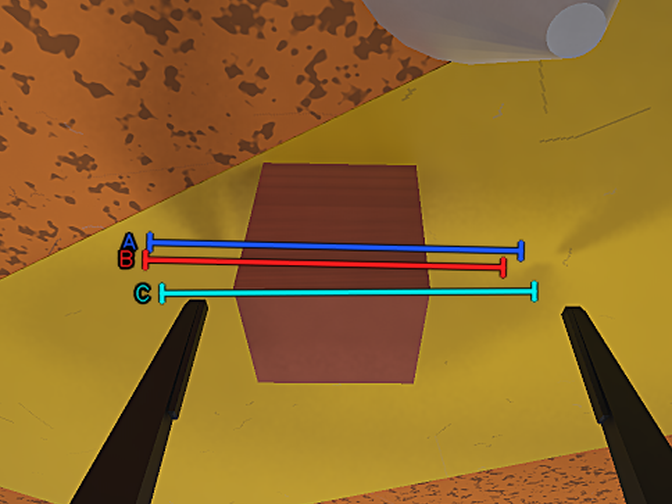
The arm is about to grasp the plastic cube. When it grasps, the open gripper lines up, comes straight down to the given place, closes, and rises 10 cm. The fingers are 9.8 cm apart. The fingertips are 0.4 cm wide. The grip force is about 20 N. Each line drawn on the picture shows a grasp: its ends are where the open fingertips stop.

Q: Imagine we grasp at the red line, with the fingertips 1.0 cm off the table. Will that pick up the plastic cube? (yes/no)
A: yes
